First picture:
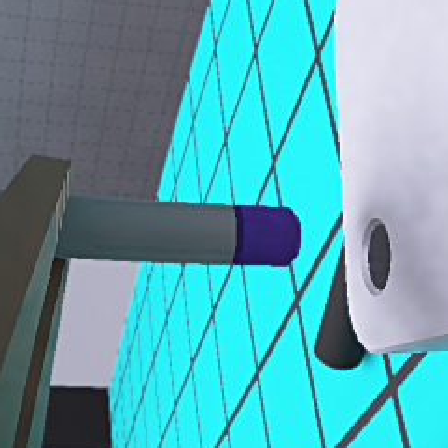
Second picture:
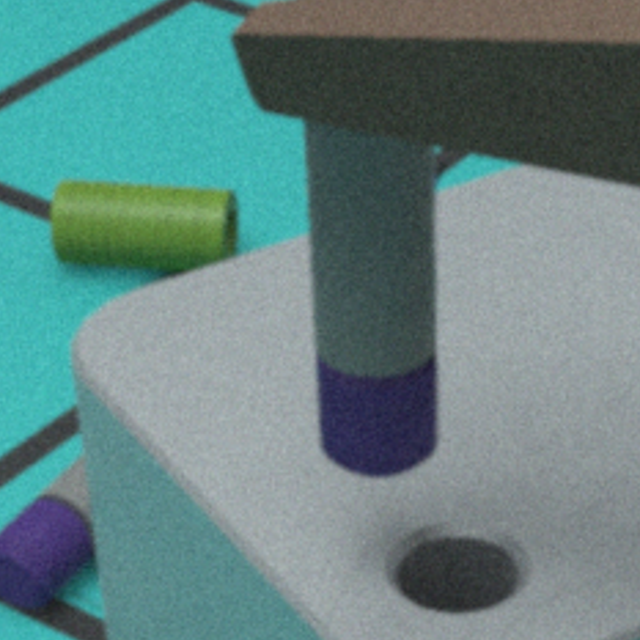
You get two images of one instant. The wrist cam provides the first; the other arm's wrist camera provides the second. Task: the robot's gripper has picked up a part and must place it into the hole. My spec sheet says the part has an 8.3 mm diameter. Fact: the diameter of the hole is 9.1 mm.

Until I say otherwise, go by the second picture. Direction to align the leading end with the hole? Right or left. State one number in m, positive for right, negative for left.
0.0054
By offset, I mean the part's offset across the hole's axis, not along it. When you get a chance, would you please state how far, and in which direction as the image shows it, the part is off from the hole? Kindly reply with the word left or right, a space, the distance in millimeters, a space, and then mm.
left 5.4 mm
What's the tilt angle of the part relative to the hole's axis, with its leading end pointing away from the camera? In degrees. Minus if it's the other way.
0
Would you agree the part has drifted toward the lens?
No
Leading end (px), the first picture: [294, 236]
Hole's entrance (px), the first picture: [375, 257]
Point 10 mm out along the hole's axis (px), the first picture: [304, 256]
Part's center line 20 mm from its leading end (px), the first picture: [149, 231]
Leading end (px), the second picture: [379, 451]
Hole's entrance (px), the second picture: [457, 566]
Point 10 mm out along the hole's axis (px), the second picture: [457, 456]
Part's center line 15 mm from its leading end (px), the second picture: [373, 268]
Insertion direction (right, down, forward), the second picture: [-0.02, 0.77, 0.64]
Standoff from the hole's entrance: 0.0100 m
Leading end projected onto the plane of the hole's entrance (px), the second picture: [383, 561]
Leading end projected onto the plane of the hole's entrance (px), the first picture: [362, 238]
